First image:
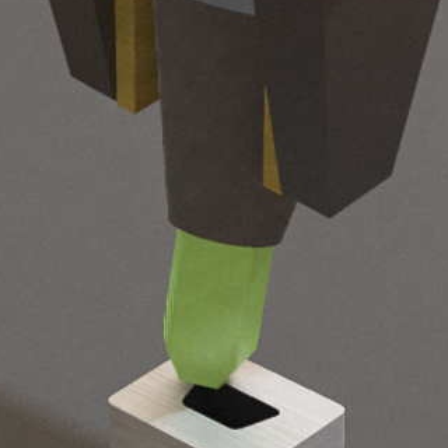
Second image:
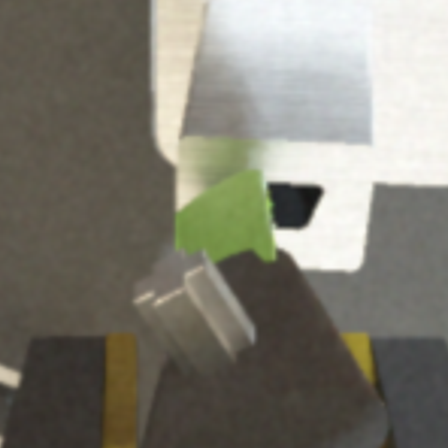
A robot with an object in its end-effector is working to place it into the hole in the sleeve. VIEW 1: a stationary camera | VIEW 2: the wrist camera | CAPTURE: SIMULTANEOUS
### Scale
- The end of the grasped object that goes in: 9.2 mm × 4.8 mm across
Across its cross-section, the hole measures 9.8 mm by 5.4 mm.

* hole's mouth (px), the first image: (225, 404)
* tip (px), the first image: (201, 376)
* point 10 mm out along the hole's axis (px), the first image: (224, 315)
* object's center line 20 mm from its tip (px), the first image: (229, 196)
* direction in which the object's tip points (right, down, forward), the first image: [-0.12, 0.88, 0.47]
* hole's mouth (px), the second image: (272, 205)
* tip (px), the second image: (227, 194)
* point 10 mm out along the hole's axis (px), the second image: (267, 267)
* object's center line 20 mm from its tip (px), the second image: (238, 306)
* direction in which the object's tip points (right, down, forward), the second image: [0.00, -0.63, 0.77]
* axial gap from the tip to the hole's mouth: 0.6 mm
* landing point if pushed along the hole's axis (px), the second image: (227, 191)
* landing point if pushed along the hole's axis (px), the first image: (201, 381)
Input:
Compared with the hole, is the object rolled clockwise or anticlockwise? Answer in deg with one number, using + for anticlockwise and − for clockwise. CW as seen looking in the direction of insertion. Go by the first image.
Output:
31
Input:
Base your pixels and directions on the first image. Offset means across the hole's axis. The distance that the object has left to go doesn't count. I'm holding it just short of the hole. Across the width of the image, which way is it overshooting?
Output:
To the left.
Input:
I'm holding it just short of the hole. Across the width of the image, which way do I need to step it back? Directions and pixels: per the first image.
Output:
To the right.
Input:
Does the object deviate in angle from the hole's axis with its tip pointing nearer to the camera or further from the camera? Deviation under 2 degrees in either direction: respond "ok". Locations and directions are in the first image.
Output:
ok
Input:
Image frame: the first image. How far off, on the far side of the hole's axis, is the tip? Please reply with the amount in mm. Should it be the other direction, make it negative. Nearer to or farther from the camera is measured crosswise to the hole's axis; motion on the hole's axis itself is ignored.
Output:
3.9
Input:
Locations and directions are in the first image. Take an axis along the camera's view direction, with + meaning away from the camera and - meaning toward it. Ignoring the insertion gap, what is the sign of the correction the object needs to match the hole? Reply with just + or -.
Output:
-
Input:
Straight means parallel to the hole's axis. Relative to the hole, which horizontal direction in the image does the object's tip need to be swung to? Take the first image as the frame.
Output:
Right
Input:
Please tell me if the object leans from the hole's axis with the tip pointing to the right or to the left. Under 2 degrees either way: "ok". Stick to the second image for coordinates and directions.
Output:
left
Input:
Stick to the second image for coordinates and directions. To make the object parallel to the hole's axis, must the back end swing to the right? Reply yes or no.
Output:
no
